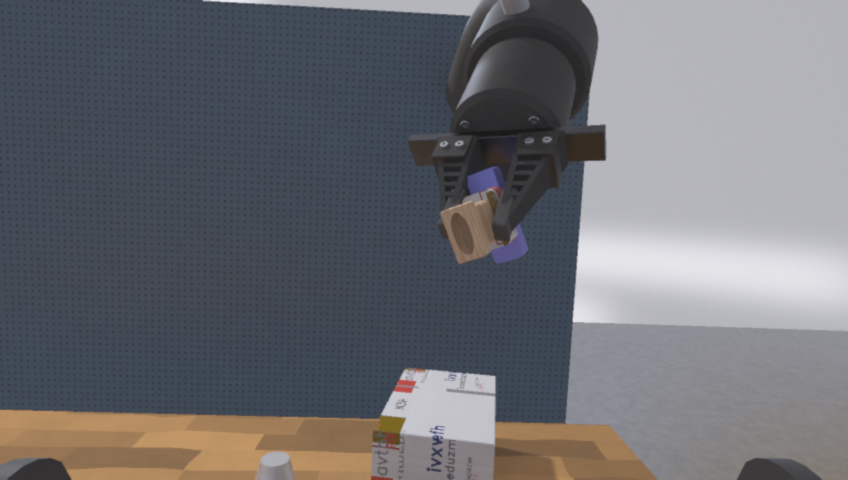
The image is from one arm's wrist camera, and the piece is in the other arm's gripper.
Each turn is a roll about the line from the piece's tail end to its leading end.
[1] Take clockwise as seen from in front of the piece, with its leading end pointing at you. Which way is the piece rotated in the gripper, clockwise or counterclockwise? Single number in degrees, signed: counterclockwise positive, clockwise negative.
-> +18.8

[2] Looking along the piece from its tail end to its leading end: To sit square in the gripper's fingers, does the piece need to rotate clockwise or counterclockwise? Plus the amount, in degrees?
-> counterclockwise, 18.8 degrees
